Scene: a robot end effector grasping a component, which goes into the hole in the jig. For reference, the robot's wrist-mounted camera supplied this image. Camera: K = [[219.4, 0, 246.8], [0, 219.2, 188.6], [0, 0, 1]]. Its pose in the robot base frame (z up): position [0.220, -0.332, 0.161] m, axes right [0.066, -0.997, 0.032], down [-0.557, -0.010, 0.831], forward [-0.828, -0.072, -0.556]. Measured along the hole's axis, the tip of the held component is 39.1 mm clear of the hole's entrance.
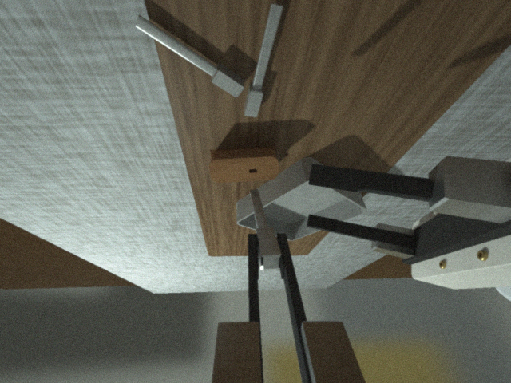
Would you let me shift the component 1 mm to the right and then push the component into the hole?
No. Tilt the component's rear end 5 deg to the left, pivoting on its tip. Twist it 3 deg anticlockwise, as seen from its rear end. Then make that move, and slide it straight in.
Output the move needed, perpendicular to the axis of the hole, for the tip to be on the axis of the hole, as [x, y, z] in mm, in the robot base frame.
[-0.2, -0.6, 0.2]
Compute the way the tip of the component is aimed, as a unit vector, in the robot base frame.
[-0.44, 0.04, -0.90]
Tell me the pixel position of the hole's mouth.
(253, 170)
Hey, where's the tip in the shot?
(253, 190)
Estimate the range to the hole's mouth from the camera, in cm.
21.3 cm
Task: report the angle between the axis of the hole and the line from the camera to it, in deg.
25 deg
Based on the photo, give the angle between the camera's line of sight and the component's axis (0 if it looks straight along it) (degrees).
31 deg
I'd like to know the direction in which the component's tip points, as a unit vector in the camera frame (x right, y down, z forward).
[-0.09, -0.50, 0.86]
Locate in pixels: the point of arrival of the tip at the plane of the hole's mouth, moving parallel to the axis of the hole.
(252, 170)
